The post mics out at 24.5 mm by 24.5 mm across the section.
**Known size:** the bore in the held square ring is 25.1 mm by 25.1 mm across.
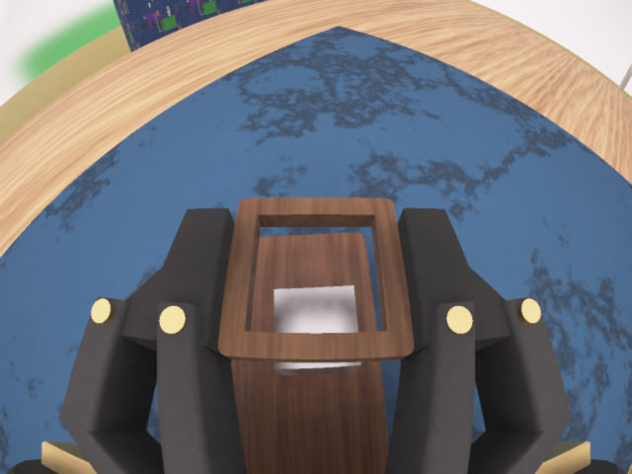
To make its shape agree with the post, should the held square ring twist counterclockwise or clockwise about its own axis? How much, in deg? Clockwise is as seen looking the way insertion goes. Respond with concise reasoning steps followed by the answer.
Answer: Across its leading end, its midline runs from (233, 277) to (398, 277)
Matched to the post, that would run from (233, 280) to (397, 274)
So it's rolled about 3° clockwise
So: counterclockwise, 3°
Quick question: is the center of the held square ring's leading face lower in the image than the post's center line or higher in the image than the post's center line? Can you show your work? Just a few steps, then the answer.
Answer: Leading end at (316, 278), post at (315, 326)
Gap along the axis ≈ 29.3 mm
Pushed straight on, it lands at (317, 317)
Its miss has a component of 8.6 px up in the image
Scale that way ≈ 3.27 px/mm
Offset = 8.6 / 3.27 = 2.6 mm
So: higher
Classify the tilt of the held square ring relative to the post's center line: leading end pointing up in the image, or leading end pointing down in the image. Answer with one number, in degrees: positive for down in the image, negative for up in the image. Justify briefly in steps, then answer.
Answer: Leading end at (316, 278)
10 mm back along its center line: (316, 255)
If it were straight, that would be at (314, 255)
The difference has a component of 0.6 px up in the image
At about 5.09 px/mm, that's 0.6 / 5.09 = 0.1 mm
Its top leans asin(0.1 / 10) = 1° that way, so its leading end points down in the image
So: 1
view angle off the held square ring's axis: 24°
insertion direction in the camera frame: [0.02, 0.52, 0.86]
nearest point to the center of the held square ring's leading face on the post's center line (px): (312, 290)
